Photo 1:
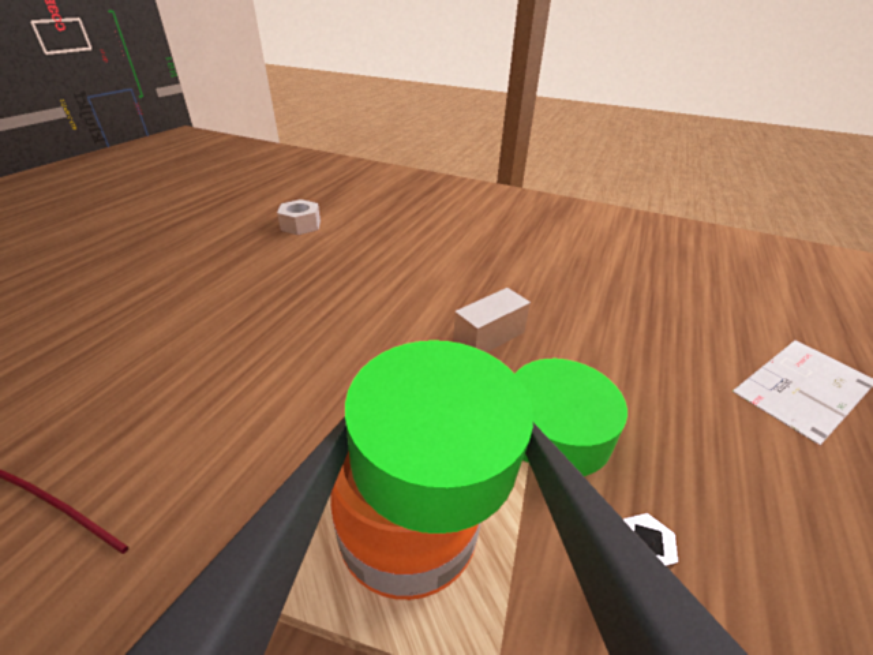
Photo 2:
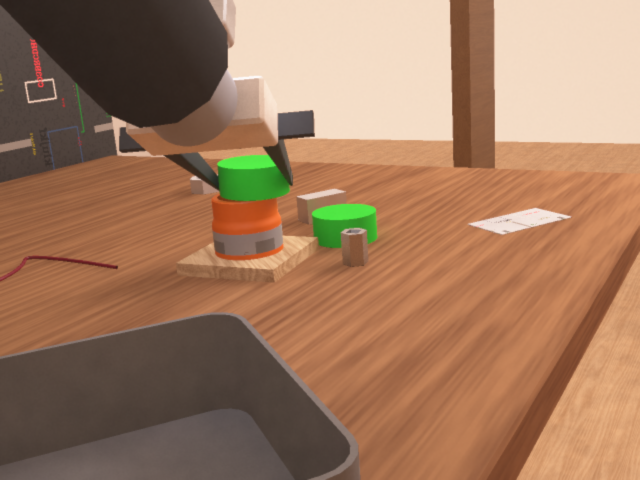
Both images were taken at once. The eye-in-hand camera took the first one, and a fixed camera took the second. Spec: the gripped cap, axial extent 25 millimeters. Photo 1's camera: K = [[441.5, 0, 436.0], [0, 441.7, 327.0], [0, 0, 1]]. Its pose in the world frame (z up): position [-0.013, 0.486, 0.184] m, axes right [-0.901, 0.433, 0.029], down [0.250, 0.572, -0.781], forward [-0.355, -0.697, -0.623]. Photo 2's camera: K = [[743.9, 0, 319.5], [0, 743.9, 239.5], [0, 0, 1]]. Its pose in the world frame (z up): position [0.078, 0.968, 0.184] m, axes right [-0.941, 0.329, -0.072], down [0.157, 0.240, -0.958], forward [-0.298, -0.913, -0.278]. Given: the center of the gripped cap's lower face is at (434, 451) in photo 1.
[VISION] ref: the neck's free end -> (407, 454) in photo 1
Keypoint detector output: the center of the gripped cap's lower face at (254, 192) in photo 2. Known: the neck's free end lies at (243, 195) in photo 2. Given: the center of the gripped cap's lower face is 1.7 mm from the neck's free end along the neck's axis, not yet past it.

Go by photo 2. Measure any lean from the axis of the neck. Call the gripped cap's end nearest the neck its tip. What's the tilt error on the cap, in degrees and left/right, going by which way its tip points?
1.7° left
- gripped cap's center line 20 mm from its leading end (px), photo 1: (438, 412)
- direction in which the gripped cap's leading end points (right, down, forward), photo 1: [-0.06, 0.77, 0.64]
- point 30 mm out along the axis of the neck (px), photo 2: (239, 157)
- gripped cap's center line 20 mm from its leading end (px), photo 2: (253, 167)
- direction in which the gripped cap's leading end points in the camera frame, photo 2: [0.04, 0.95, 0.30]
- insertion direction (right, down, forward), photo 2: [0.07, 0.96, 0.28]
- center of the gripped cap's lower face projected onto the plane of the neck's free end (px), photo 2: (255, 194)
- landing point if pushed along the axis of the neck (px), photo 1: (434, 454)
